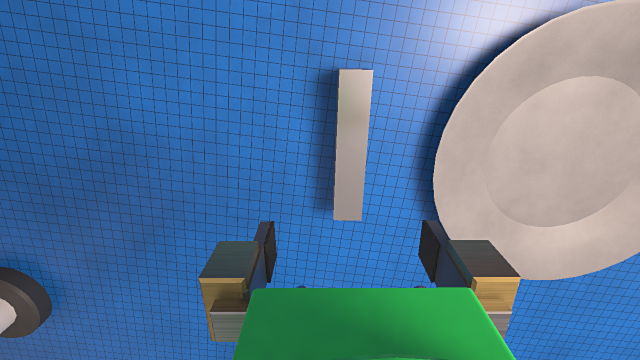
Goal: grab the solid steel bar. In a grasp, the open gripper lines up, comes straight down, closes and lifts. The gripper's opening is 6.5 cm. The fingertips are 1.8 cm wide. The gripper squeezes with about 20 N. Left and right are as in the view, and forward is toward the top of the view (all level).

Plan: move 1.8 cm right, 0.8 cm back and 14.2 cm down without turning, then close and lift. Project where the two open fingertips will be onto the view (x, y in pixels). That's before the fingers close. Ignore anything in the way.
(319, 157) and (392, 157)

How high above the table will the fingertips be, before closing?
1.8 cm

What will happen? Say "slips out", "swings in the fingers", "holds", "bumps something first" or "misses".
holds

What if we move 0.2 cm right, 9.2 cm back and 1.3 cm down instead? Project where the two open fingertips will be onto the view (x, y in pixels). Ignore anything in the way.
(289, 356) and (397, 356)

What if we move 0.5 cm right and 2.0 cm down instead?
(290, 216) and (417, 216)
